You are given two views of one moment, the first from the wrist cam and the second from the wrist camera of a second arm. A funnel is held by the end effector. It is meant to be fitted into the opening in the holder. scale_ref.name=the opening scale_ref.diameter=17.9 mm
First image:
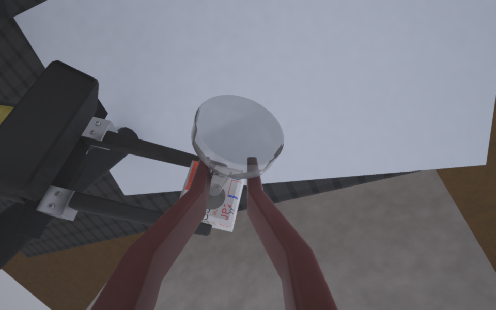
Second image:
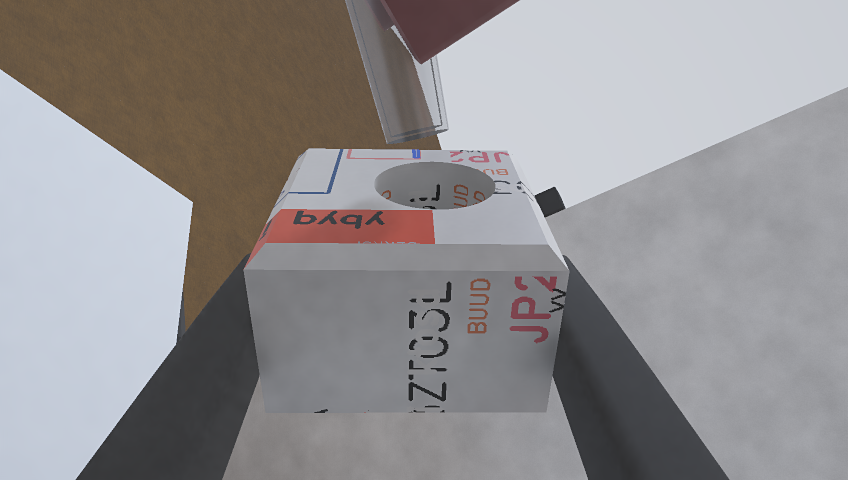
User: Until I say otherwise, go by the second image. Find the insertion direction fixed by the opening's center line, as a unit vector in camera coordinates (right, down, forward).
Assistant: [-0.02, 0.88, 0.48]
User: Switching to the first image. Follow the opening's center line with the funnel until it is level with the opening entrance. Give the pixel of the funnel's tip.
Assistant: [214, 192]
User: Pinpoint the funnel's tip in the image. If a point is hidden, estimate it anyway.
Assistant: [213, 189]
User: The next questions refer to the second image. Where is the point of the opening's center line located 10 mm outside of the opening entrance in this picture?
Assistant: [436, 116]
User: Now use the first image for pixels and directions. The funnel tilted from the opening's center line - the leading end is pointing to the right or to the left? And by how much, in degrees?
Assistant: Left, 19 degrees
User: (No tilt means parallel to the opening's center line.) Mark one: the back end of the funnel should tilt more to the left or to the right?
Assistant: left
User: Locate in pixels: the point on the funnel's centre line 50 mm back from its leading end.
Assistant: [235, 141]
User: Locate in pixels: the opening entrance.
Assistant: [211, 196]
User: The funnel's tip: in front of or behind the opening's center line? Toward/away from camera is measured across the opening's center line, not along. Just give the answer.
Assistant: Behind
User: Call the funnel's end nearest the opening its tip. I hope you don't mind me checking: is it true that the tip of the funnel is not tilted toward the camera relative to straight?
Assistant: No
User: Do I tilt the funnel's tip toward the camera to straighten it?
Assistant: No.
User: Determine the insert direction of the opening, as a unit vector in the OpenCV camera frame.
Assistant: [-0.03, 0.44, 0.90]
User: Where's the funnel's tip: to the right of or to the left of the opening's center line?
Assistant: Right
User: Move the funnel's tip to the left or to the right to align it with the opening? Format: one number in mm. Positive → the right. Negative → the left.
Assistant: -2.3
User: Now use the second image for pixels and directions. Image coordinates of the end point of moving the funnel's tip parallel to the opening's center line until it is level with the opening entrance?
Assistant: [417, 180]
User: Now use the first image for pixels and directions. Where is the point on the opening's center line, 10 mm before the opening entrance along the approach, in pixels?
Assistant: [210, 191]
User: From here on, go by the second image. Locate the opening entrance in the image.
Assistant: [434, 183]
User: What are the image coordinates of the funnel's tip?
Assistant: [417, 136]
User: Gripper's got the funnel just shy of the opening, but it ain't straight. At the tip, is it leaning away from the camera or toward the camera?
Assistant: Toward
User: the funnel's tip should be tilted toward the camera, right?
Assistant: no
